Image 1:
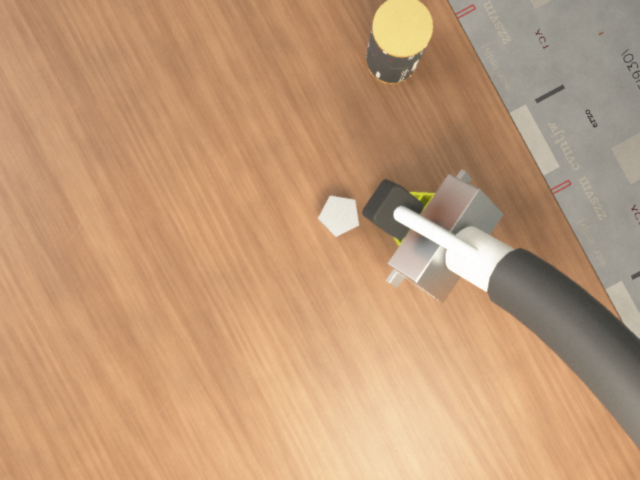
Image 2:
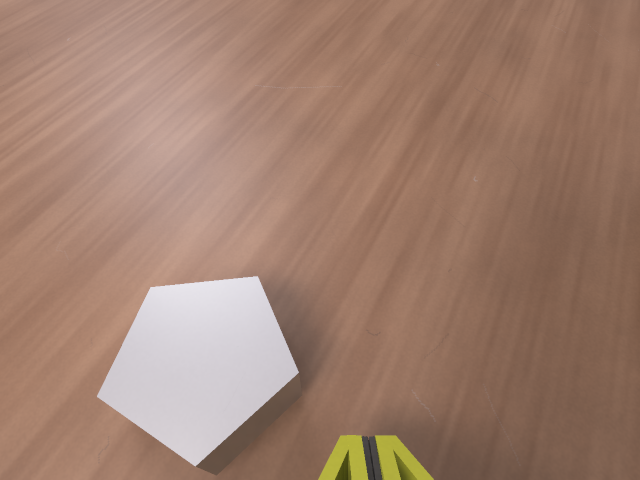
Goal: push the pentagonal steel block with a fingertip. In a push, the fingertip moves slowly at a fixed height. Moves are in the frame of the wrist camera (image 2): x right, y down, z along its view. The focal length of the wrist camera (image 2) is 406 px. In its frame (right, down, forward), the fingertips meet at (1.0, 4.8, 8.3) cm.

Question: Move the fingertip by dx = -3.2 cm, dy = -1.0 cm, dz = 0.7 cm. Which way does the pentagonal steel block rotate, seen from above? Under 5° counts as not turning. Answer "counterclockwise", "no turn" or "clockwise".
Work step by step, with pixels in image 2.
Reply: The push goes from (366, 472) to (217, 411).
In image 2, it goes mostly left.
The center of mass is at (210, 366).
The push's line passes below the center of mass.
Pushing left, below the center of mass, turns it clockwise.
Answer: clockwise
